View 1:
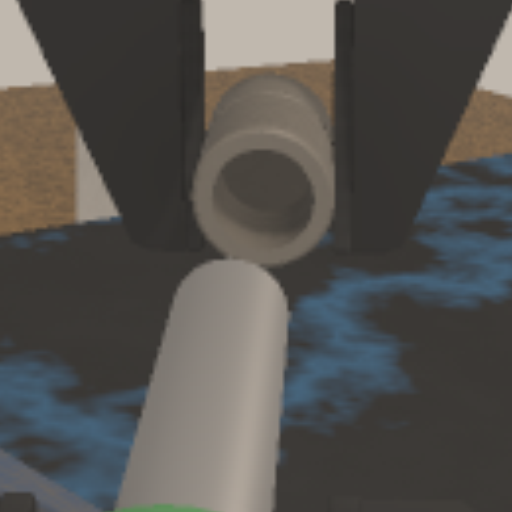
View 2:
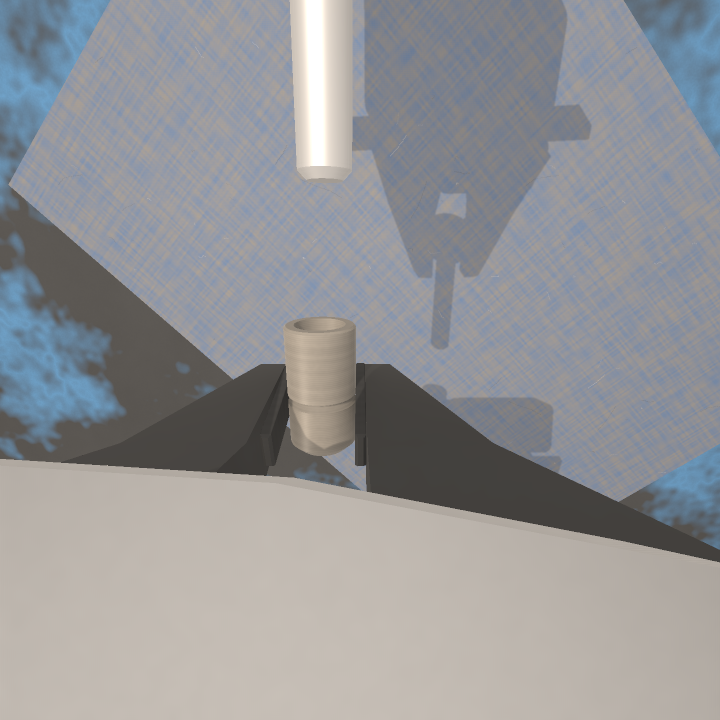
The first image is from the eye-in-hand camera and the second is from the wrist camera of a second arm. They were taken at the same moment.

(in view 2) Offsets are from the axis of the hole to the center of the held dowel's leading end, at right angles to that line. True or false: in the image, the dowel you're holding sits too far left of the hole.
False
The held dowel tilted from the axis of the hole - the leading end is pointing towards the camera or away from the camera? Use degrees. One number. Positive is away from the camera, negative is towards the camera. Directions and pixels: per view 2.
0
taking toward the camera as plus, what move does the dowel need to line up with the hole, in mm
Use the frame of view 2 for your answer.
+1 mm
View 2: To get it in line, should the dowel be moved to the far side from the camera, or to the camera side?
To the camera side, 1 mm.
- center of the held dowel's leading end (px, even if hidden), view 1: [232, 307]
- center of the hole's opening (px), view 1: [263, 200]
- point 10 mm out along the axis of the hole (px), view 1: [258, 233]
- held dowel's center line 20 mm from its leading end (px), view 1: [212, 416]
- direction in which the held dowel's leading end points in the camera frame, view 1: [-0.01, -0.48, 0.87]
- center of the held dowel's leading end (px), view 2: [324, 180]
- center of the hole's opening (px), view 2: [319, 324]
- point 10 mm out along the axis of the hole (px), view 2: [317, 268]
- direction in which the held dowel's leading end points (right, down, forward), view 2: [-0.01, 0.95, 0.33]
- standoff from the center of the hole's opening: 24 mm
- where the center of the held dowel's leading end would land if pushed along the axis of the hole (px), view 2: [328, 322]
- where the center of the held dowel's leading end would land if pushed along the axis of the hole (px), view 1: [246, 215]
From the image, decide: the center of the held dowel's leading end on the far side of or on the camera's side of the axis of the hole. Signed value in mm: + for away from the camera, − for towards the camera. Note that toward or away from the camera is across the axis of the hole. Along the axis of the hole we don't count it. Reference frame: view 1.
2
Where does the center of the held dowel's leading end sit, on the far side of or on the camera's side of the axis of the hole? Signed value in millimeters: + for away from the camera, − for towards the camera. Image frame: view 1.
2
